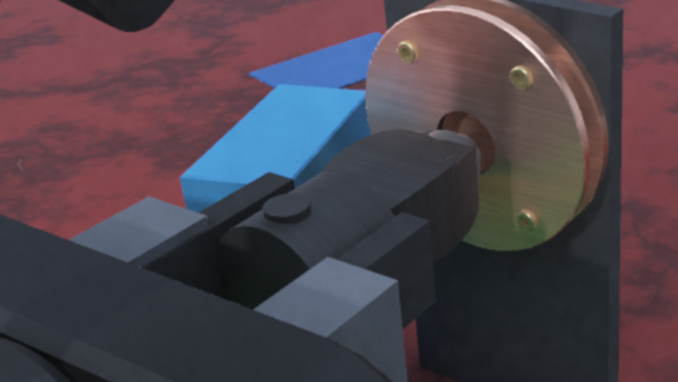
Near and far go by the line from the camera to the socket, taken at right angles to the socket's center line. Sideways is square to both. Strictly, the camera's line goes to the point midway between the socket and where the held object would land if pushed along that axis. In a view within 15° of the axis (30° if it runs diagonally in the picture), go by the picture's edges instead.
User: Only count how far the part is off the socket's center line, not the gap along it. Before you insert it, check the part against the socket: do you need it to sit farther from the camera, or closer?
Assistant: Closer

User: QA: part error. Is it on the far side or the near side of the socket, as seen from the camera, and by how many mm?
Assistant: Far side, 1.6 mm

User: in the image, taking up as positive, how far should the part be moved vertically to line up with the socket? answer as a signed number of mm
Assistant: +1.6 mm

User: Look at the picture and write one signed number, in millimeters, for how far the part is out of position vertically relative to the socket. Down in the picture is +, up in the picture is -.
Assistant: +1.6 mm

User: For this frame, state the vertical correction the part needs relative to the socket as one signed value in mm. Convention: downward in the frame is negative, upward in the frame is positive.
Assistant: +1.6 mm
